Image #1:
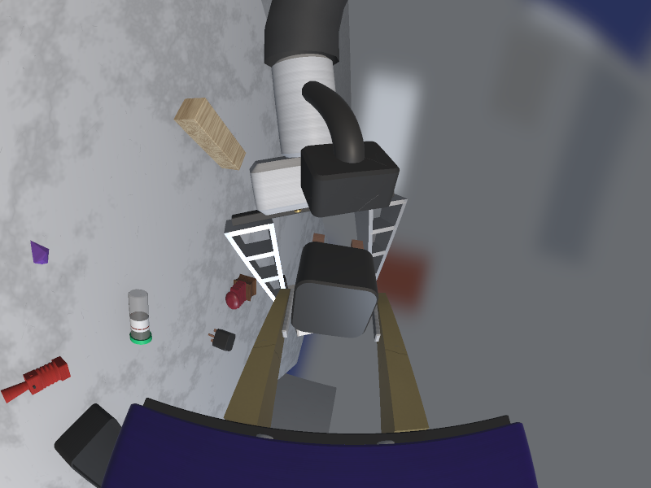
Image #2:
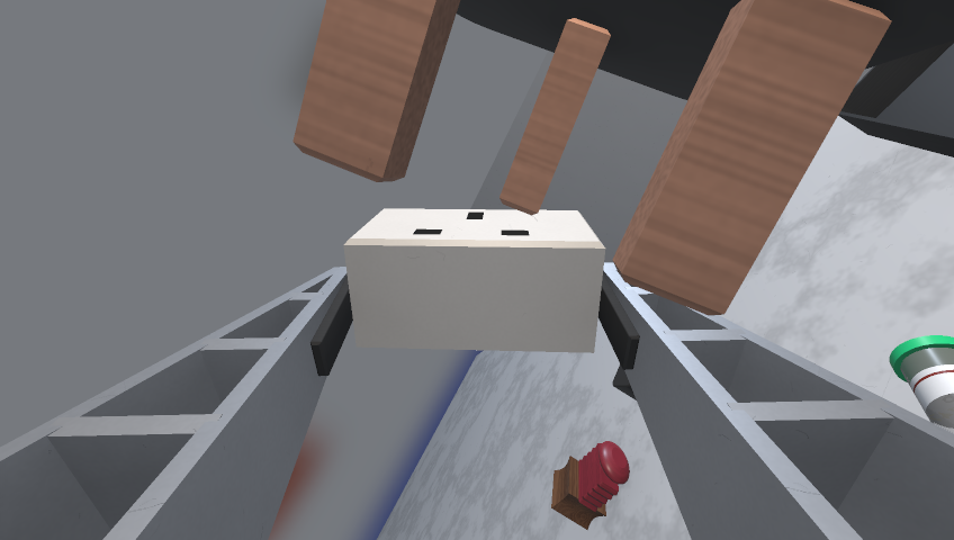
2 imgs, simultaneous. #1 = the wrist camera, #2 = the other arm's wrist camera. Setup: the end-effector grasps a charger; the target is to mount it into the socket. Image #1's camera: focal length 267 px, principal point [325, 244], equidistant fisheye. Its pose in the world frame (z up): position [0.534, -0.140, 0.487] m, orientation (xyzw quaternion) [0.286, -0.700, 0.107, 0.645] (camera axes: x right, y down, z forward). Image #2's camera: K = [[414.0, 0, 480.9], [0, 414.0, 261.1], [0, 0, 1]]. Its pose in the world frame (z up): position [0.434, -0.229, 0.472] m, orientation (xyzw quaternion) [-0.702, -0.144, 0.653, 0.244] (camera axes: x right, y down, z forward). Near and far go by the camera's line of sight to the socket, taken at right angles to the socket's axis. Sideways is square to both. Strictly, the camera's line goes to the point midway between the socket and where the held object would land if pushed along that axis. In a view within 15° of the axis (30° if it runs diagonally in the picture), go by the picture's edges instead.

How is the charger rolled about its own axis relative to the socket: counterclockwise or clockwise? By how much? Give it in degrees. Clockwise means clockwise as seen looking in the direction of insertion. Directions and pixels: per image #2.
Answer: 8° clockwise
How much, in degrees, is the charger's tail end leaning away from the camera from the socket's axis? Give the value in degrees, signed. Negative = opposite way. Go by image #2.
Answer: +5
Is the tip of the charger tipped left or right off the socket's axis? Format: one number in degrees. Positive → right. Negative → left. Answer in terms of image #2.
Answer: -20
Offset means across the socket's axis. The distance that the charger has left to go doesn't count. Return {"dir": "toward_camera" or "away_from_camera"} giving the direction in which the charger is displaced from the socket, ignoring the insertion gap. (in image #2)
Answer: {"dir": "toward_camera"}
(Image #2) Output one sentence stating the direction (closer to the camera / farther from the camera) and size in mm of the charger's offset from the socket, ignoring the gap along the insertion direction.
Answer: The charger is 74.3 mm closer to the camera.
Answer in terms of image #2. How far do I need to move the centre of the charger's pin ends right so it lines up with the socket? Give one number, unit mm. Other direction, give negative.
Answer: -5.3
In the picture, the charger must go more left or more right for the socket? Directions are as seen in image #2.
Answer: More left
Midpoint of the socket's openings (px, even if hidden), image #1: [334, 316]
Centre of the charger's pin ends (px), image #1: [334, 252]
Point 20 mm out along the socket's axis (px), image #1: [342, 333]
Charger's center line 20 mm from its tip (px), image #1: [334, 274]
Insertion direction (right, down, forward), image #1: [-0.30, -0.46, 0.84]
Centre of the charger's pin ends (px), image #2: [513, 213]
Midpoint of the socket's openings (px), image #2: [473, 222]
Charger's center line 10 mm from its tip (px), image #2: [558, 99]
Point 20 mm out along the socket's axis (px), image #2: [473, 146]
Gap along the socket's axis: 21.0 mm
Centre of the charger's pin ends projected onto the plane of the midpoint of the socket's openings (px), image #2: [508, 407]
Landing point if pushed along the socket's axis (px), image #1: [324, 237]
